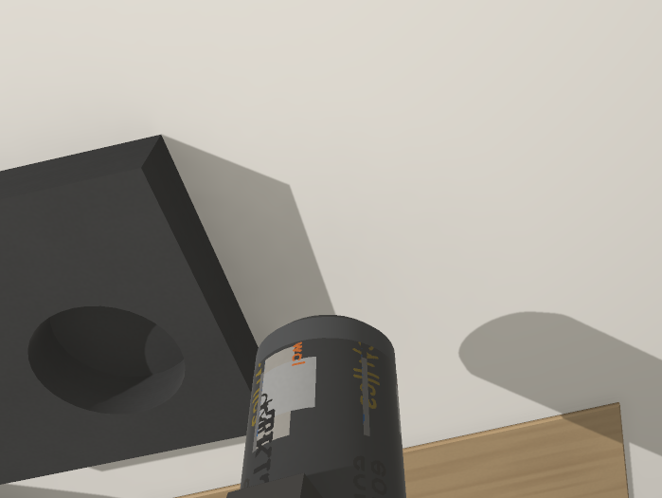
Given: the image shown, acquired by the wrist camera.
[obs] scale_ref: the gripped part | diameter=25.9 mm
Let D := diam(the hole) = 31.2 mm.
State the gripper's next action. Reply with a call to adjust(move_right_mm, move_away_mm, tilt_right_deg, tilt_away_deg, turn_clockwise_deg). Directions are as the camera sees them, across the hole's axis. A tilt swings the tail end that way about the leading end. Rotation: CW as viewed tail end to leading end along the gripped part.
adjust(-40.5, 24.3, -4, -9, 0)
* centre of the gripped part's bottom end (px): [326, 350]
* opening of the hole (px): [108, 363]
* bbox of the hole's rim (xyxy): [28, 306, 185, 413]
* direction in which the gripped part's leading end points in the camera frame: [-0.07, -0.63, 0.77]
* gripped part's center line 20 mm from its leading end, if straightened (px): [322, 442]
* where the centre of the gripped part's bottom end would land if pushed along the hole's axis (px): [328, 316]
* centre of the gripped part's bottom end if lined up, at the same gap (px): [91, 399]
